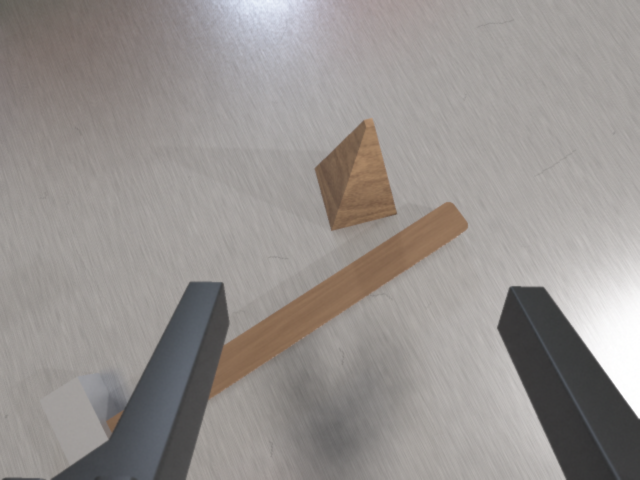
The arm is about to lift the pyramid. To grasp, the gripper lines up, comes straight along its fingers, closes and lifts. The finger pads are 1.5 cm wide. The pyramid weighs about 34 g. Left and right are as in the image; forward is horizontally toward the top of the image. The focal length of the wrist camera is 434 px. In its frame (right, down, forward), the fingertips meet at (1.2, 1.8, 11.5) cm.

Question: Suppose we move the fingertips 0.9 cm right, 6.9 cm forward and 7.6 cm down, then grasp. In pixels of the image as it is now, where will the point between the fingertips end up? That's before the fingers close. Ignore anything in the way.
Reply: (365, 168)

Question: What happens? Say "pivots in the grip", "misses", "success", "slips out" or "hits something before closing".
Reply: slips out
